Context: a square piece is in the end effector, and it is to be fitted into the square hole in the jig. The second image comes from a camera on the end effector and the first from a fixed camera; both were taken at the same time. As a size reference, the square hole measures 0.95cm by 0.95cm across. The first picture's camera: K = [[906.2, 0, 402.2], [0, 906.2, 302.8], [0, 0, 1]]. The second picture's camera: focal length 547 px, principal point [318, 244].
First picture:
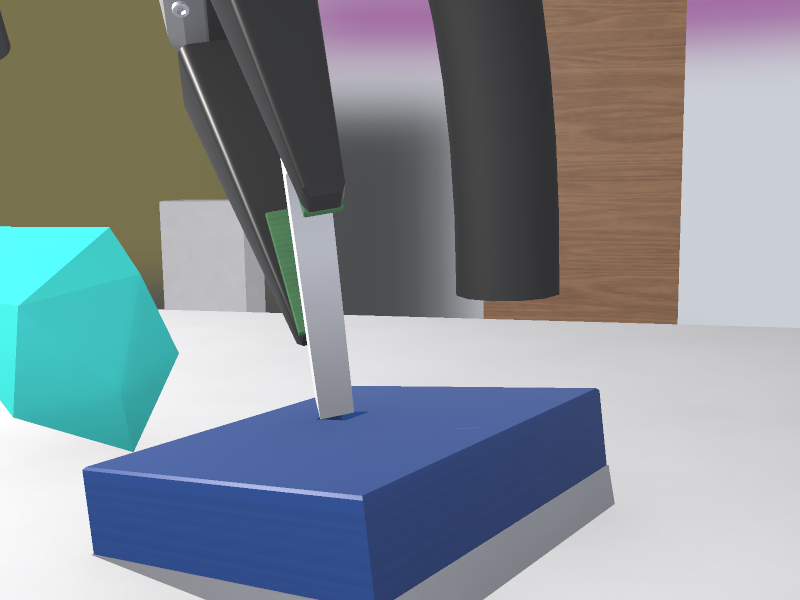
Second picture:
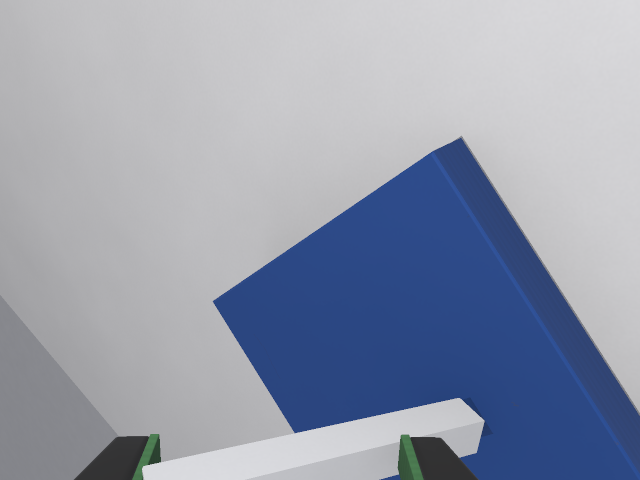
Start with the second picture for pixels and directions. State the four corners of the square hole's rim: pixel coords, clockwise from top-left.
[435, 408], [470, 397], [493, 433], [457, 443]

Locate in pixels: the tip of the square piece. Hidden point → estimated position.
[468, 424]

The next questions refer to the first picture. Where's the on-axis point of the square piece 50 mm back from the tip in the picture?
[313, 238]

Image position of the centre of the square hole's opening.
[342, 415]

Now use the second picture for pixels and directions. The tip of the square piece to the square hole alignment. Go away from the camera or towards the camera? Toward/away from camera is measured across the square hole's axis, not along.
away

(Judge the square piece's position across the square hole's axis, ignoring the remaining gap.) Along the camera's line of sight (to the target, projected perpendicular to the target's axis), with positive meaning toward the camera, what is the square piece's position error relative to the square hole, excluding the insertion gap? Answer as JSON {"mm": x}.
{"mm": 2}

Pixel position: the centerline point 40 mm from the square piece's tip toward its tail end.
[303, 465]

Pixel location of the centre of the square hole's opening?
[463, 420]

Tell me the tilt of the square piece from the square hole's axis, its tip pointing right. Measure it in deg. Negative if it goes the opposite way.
35

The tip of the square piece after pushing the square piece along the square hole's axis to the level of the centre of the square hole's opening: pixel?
[472, 417]

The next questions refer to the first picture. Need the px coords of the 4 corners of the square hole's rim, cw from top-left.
[315, 419], [340, 410], [369, 411], [345, 420]

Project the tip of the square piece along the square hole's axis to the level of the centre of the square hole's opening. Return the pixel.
[335, 415]

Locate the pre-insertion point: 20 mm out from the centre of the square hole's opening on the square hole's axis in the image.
[333, 335]

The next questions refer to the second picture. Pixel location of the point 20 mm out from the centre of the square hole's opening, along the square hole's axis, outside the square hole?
[433, 477]

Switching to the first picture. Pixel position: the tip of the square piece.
[334, 404]

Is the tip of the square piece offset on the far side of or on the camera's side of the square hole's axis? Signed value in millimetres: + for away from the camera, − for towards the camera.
1

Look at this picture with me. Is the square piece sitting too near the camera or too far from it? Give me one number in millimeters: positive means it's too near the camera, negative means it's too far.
-1 mm
